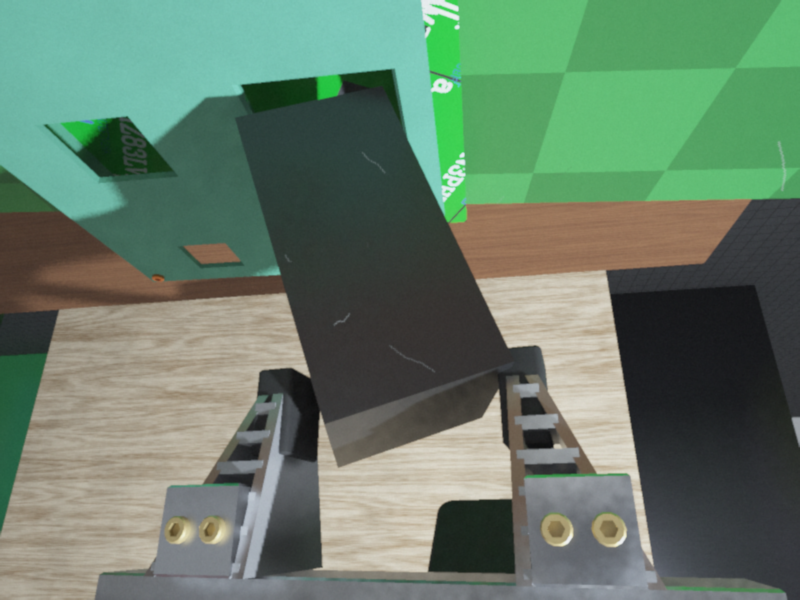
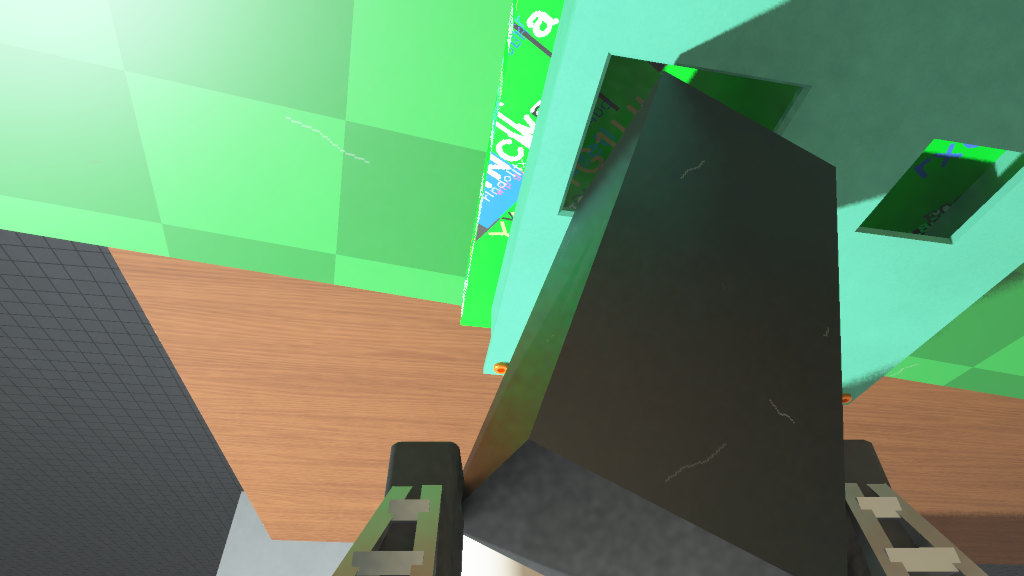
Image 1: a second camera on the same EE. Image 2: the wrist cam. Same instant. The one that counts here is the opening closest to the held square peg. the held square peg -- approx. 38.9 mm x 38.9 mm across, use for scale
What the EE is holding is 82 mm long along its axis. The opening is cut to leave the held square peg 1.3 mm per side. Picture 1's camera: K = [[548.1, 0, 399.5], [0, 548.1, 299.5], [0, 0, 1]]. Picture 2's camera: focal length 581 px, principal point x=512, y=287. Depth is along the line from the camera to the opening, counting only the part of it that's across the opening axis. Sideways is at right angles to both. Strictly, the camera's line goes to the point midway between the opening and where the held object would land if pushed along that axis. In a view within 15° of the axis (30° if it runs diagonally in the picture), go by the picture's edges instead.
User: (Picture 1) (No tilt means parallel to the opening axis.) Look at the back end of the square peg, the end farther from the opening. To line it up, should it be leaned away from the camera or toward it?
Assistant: Away

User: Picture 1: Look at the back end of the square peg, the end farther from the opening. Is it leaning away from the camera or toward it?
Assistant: Toward it

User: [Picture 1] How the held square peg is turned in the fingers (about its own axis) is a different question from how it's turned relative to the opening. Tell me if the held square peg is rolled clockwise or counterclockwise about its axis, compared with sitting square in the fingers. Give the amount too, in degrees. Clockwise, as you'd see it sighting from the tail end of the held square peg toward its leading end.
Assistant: 20° clockwise

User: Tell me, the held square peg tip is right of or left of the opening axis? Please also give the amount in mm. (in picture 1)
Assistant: 3.8 mm left

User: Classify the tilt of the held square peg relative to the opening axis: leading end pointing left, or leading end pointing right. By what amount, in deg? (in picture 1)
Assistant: 18° left

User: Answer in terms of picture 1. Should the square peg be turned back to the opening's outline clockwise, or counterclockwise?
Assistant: counterclockwise

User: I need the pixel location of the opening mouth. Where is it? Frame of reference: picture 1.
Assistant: x=332, y=132

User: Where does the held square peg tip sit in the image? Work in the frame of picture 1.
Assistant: x=317, y=154

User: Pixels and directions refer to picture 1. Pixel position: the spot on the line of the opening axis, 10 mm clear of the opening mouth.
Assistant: x=330, y=160

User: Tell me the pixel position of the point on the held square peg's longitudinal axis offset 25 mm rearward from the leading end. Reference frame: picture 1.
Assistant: x=342, y=221

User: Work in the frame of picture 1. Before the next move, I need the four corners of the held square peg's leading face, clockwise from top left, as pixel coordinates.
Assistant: x=234, y=117, x=382, y=85, x=381, y=183, x=263, y=213

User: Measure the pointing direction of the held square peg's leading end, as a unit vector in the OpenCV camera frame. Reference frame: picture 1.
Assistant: [-0.33, -0.83, 0.44]

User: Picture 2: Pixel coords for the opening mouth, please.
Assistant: x=672, y=157

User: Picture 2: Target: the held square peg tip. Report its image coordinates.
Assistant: x=693, y=186

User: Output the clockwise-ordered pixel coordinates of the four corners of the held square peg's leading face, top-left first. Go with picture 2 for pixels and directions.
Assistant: x=663, y=70, x=835, y=167, x=716, y=276, x=578, y=201

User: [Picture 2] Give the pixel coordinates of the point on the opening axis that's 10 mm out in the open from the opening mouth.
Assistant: x=680, y=185

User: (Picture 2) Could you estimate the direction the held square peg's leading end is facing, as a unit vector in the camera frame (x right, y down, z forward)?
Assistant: [0.33, -0.70, 0.63]

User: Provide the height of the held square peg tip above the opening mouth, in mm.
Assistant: 8.4

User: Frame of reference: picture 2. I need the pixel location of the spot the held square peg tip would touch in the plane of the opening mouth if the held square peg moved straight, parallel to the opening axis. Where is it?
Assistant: x=685, y=162

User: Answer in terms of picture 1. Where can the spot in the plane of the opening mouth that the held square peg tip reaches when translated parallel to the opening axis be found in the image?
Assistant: x=319, y=131

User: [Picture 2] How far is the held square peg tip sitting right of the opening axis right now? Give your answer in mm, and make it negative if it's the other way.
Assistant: 2.4
